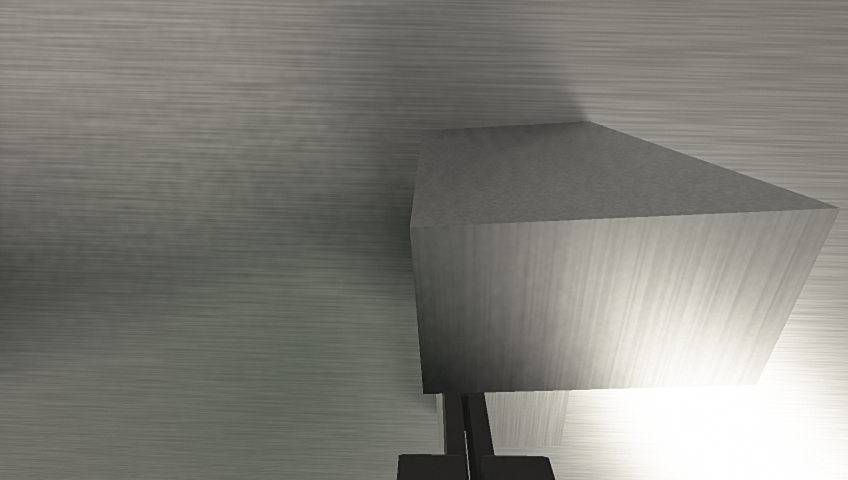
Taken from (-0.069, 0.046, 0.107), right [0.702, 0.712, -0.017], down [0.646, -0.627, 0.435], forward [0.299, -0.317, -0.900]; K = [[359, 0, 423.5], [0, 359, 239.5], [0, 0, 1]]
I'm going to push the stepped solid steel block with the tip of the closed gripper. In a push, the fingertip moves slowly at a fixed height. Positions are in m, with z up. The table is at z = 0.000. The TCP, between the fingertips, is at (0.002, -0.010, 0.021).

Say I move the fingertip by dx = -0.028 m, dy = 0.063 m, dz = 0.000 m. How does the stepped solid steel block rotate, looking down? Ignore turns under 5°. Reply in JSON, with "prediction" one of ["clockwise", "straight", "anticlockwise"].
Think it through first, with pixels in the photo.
The push goes from (459, 375) to (575, 183).
In the photo, it goes mostly up.
The center of mass is at (515, 284).
The push's line passes through the center of mass.
Pushing up, through the center of mass, slides it with almost no turn.
Answer: {"prediction": "straight"}

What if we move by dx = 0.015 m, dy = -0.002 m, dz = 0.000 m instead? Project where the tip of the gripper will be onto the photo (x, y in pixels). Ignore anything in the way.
(484, 401)

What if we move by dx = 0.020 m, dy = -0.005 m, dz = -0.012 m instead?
(484, 385)
